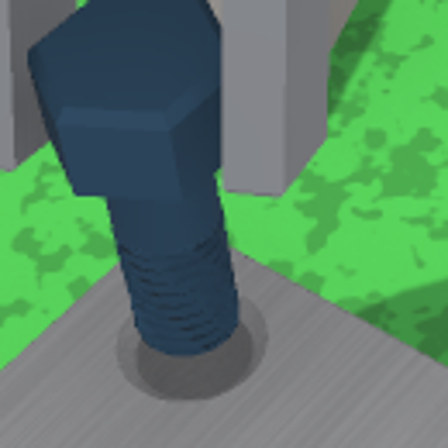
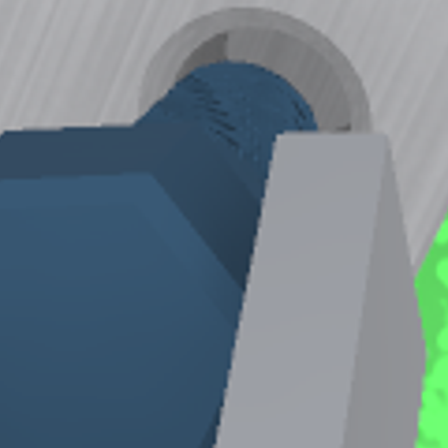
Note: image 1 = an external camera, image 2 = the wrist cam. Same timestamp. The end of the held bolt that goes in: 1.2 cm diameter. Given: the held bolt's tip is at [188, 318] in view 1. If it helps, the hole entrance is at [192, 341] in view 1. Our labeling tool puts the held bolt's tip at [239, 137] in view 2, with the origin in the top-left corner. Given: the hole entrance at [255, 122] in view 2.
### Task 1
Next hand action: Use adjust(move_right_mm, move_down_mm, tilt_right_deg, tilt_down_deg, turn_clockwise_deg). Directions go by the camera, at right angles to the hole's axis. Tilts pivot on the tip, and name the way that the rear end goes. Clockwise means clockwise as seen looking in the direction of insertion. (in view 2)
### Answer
adjust(0.2, 0.0, 0, 0, 0)
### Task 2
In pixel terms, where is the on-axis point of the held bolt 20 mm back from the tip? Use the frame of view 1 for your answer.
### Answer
[162, 195]
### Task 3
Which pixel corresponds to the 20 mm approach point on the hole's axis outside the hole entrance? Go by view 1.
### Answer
[165, 223]
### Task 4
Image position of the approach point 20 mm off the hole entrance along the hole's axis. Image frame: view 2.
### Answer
[189, 206]
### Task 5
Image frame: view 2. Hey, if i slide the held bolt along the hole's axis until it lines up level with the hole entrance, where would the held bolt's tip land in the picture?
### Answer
[252, 122]
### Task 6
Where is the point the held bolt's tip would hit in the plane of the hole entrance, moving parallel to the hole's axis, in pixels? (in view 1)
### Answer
[194, 342]
